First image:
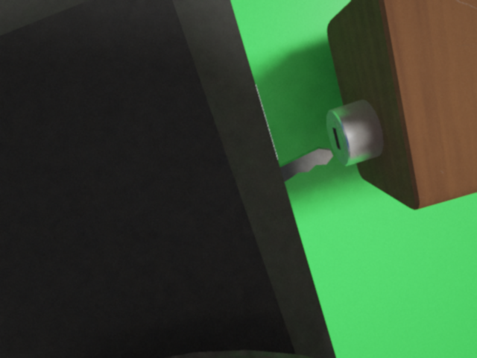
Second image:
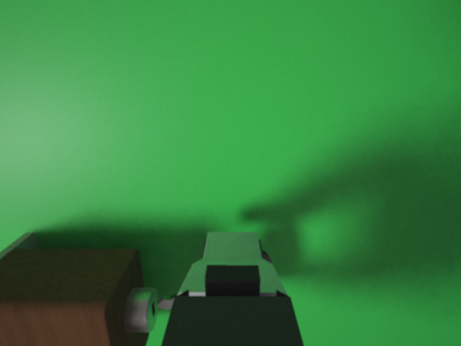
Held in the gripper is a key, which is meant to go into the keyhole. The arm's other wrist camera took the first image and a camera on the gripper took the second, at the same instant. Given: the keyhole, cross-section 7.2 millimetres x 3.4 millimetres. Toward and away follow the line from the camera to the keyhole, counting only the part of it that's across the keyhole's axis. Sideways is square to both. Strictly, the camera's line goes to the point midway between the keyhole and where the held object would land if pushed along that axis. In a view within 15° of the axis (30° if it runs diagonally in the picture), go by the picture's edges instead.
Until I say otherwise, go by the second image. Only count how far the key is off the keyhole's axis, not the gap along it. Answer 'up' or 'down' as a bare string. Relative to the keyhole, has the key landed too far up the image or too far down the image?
up

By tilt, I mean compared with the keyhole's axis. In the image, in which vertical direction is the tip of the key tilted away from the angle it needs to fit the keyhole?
Down

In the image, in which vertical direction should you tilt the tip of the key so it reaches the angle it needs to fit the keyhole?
Up

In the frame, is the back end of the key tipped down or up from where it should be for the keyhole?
up

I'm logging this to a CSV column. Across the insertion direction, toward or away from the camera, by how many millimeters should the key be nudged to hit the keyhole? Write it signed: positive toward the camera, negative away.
-2.9

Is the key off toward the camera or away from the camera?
toward the camera

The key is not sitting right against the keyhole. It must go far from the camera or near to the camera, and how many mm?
Far from the camera, by 2.9 mm.
